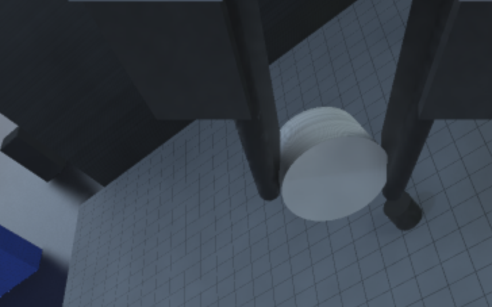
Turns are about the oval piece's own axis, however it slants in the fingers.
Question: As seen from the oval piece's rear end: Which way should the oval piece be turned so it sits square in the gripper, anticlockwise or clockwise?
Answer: clockwise

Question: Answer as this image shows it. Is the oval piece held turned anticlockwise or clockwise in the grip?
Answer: anticlockwise

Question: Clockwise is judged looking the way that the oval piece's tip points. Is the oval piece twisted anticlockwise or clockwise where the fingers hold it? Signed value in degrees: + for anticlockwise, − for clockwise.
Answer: 22

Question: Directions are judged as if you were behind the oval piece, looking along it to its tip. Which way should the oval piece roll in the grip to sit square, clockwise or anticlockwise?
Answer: clockwise
